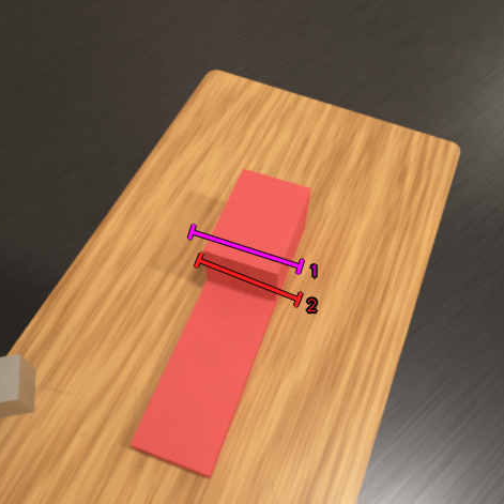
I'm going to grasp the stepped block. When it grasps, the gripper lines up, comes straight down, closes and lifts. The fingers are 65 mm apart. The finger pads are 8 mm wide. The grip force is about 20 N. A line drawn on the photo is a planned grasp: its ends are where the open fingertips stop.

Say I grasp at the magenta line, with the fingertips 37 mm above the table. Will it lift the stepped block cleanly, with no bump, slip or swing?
Yes
